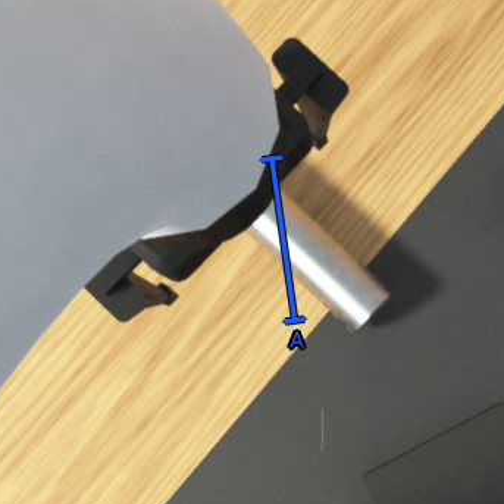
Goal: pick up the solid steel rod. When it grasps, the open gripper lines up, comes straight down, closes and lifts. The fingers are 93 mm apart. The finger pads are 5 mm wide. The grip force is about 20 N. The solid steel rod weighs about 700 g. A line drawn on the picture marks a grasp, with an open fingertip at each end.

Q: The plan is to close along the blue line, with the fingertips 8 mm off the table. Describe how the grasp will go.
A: It swings in the fingers, since they grip too far from its center of mass.
